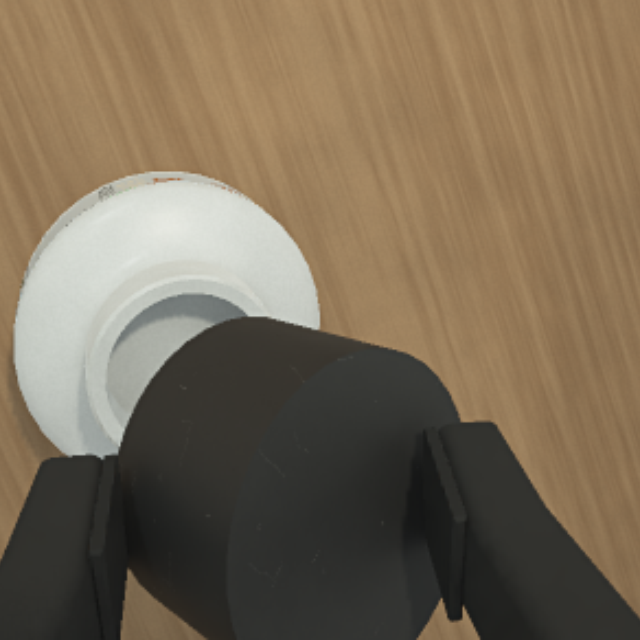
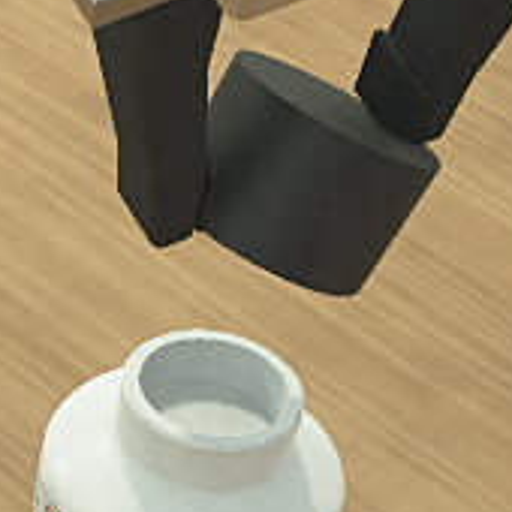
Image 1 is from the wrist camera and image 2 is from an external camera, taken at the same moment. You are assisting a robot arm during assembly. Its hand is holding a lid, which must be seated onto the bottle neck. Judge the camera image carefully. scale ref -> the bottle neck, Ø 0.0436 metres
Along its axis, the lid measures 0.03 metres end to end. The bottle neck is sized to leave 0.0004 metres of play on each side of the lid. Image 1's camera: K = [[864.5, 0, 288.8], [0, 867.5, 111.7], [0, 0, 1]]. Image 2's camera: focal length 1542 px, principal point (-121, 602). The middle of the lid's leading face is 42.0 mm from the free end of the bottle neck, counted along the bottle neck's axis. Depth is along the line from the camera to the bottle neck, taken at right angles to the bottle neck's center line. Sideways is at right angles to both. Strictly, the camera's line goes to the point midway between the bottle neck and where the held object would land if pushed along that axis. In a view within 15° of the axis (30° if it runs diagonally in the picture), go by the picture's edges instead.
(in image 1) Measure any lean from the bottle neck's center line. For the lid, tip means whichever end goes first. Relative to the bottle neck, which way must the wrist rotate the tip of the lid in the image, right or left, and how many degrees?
Right, 25 degrees
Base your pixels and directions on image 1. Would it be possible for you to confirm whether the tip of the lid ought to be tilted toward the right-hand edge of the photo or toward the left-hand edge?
It ought to be tilted toward the right-hand edge.
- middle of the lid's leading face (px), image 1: (238, 459)
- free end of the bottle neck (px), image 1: (189, 373)
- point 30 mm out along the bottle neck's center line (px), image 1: (213, 433)
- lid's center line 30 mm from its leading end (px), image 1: (361, 518)
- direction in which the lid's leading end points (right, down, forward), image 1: [-0.64, 0.02, 0.77]
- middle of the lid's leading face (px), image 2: (260, 235)
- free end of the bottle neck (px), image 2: (213, 385)
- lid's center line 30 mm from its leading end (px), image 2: (337, 109)
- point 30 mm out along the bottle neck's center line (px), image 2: (240, 283)
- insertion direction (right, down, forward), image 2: [-0.04, 0.66, 0.75]
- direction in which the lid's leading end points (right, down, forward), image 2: [-0.41, 0.75, 0.52]
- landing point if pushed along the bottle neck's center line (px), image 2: (221, 382)
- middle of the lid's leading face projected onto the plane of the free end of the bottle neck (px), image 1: (199, 370)
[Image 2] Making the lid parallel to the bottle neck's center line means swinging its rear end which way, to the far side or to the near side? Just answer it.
near side
